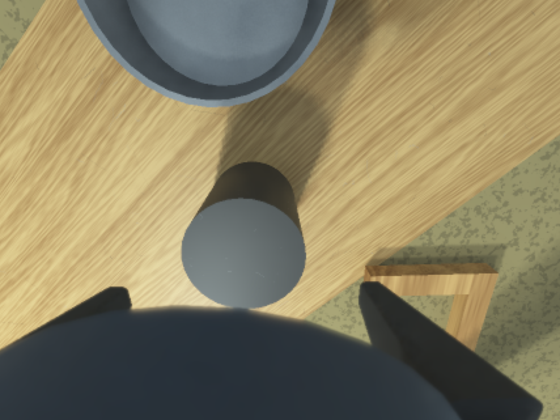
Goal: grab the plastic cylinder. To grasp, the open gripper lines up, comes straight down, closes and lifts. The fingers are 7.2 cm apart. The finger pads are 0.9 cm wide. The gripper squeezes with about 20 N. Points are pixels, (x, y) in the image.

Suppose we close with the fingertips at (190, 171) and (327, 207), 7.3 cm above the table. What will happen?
It slips out as the fingers close.
